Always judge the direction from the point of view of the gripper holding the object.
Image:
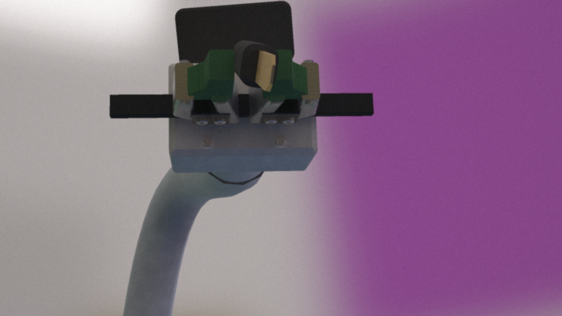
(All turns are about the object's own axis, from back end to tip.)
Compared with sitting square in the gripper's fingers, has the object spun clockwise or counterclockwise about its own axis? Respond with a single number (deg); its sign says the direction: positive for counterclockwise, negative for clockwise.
8.4

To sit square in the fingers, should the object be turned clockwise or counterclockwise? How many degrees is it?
clockwise, 8.4 degrees
